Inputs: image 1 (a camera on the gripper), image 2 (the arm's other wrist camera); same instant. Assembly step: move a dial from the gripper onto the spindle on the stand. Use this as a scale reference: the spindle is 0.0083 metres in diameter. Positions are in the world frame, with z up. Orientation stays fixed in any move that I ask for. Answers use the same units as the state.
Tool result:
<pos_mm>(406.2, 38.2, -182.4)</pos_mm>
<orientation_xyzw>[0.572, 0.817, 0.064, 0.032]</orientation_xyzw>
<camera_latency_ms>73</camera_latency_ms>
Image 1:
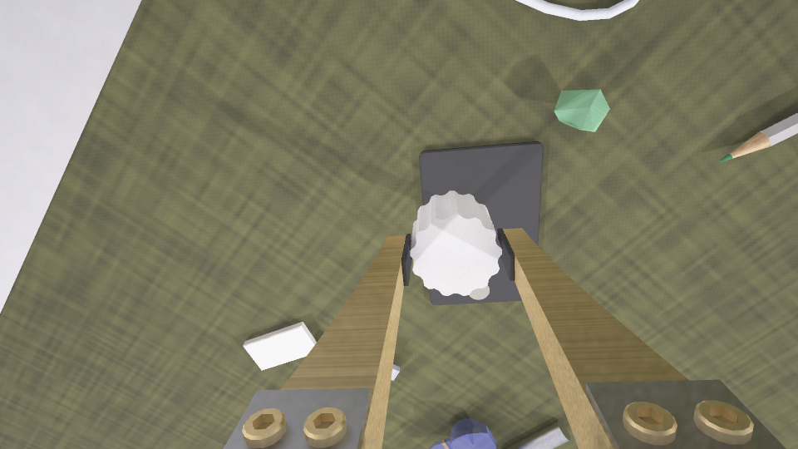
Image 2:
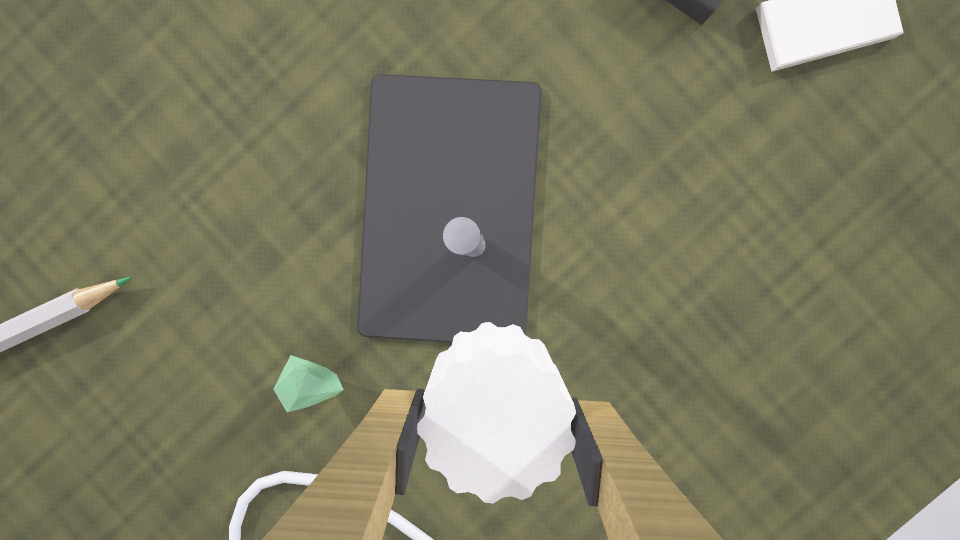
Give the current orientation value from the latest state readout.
[0.572, 0.817, 0.064, 0.032]
